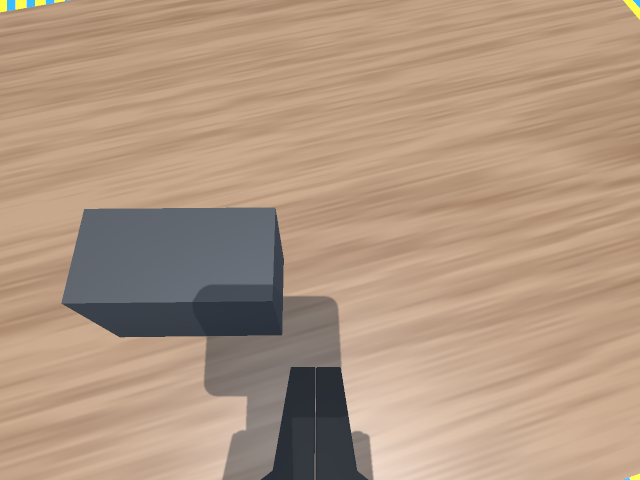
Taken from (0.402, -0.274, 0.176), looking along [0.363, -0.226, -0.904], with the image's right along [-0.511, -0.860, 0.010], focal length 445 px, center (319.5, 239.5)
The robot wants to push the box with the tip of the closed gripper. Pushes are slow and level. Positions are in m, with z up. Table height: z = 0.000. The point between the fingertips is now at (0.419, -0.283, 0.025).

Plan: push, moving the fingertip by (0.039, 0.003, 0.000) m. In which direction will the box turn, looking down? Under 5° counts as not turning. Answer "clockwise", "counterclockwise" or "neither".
counterclockwise

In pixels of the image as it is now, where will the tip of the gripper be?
(252, 291)

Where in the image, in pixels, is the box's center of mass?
(191, 277)
